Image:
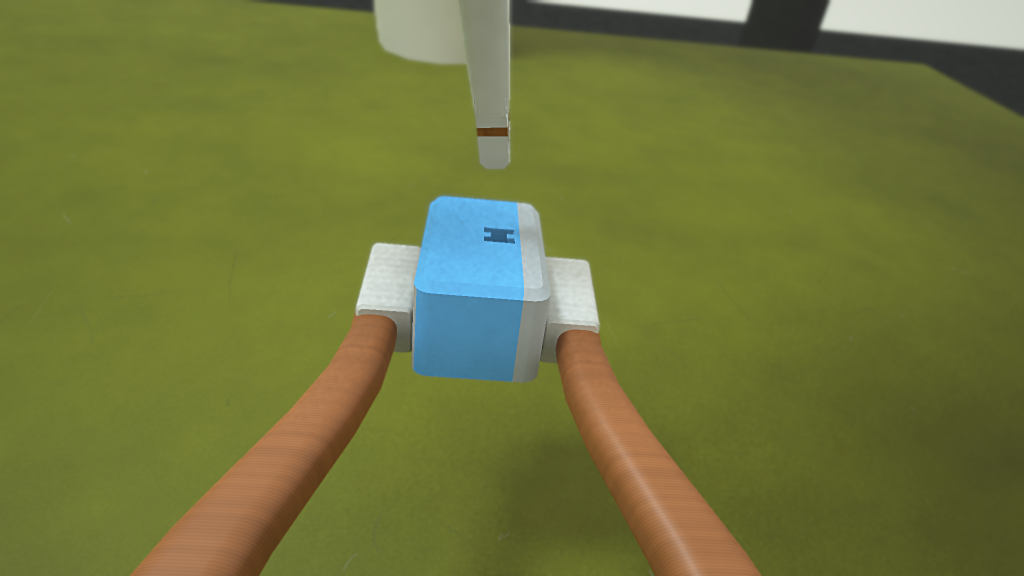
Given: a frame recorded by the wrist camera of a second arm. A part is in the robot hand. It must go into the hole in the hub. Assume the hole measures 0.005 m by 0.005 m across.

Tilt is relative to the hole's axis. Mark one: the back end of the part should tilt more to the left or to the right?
right
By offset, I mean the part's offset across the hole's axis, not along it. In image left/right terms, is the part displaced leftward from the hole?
Yes
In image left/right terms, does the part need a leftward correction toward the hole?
No
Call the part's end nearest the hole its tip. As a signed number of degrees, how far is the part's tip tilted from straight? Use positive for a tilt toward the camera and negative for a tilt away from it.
-16.8°
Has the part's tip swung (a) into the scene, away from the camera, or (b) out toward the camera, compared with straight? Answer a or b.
a
